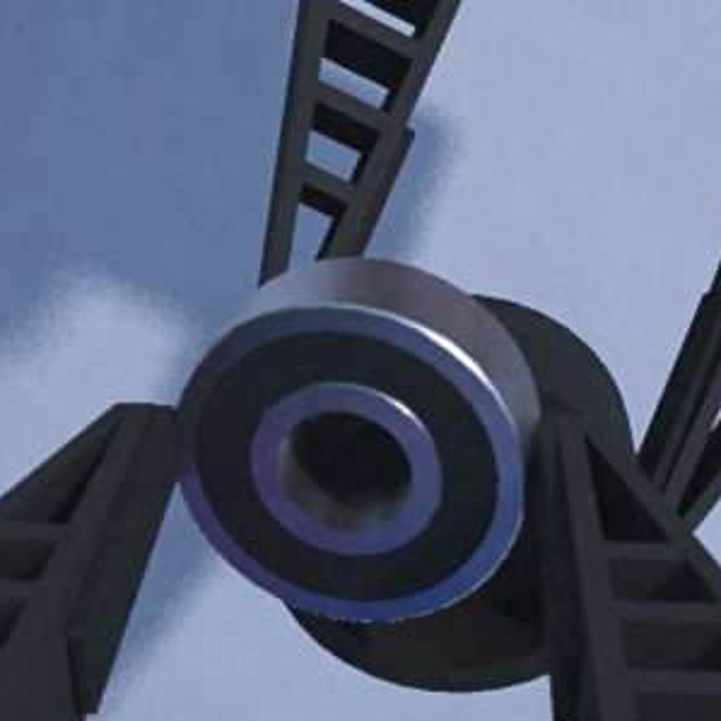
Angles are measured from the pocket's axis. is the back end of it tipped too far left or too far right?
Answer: left
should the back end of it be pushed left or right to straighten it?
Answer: right
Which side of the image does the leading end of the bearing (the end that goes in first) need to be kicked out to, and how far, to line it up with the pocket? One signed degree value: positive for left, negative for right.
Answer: 9.3°
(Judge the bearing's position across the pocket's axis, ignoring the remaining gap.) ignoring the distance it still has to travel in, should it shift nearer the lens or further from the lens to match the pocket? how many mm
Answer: further from the lens, 19.2 mm
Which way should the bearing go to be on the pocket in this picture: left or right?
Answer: right
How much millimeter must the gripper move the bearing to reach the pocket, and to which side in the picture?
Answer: 11.0 mm to the right
